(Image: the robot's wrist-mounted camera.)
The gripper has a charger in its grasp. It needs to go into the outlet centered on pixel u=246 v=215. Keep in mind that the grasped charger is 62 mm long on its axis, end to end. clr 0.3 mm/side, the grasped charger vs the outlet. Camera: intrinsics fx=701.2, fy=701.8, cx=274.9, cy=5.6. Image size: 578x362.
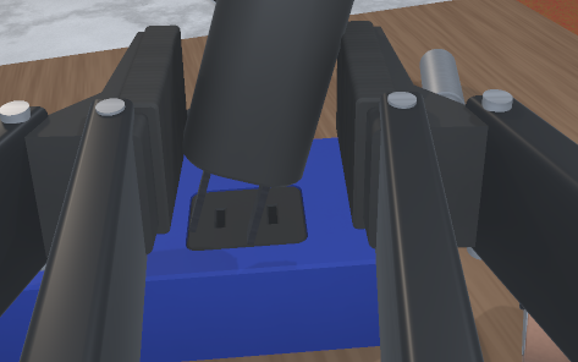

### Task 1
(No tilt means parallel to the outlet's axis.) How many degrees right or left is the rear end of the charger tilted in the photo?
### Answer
18.5° right.
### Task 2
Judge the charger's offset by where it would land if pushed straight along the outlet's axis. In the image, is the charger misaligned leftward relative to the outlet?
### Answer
Yes
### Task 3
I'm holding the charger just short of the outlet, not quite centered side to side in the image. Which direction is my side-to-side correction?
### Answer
Rightward.
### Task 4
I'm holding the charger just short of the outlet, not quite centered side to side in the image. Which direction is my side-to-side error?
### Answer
Leftward.
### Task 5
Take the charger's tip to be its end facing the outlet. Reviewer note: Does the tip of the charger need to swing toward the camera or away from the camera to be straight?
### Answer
The tip needs to swing 5.7° away from the camera.
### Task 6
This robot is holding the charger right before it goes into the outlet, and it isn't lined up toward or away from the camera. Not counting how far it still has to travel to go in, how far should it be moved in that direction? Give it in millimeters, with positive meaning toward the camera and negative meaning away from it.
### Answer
-15 mm
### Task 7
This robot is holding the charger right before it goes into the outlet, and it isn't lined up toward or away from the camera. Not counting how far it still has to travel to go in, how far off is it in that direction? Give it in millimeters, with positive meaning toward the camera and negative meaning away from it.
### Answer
+15 mm
